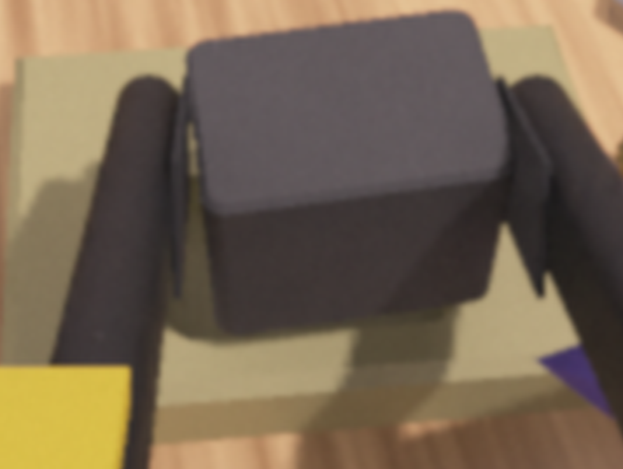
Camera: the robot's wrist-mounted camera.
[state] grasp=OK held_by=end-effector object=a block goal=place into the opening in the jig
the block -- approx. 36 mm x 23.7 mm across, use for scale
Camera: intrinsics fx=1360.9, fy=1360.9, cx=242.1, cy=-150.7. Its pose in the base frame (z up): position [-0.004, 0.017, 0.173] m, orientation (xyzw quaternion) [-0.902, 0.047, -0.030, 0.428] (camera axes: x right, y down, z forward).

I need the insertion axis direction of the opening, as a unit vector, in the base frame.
[0.00, 0.00, -1.00]

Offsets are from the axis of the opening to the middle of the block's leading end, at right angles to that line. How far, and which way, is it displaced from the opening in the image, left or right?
5.0 mm right

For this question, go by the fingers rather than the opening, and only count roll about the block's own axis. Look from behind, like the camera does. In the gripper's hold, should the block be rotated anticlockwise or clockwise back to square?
It should be rotated clockwise by 7 degrees.

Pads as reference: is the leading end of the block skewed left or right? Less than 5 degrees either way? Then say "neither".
neither

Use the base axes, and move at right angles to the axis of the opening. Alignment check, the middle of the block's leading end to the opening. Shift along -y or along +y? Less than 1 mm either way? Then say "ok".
+y

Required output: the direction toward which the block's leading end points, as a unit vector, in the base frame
[0.06, 0.12, -0.99]

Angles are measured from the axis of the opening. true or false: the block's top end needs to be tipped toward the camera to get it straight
false

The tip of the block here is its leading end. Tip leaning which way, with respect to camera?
Away from the camera.

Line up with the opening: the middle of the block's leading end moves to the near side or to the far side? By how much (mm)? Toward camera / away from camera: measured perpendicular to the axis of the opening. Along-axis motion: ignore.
Far side, 2.6 mm

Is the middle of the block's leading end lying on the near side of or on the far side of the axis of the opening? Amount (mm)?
Near side, 2.6 mm

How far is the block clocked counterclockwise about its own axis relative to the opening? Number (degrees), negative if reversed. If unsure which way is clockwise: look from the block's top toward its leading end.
2

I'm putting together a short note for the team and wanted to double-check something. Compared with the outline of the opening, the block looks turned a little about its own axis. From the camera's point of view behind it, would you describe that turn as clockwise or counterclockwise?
Counterclockwise
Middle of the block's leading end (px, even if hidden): (340,237)
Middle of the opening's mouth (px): (302,245)
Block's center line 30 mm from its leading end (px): (344,114)
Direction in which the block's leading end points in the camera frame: [0.03, 0.69, 0.73]
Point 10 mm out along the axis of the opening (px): (305,200)
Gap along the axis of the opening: 6.4 mm
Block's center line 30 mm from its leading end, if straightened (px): (355,88)
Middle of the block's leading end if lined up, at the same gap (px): (304,217)
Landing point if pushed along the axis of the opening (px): (337,265)
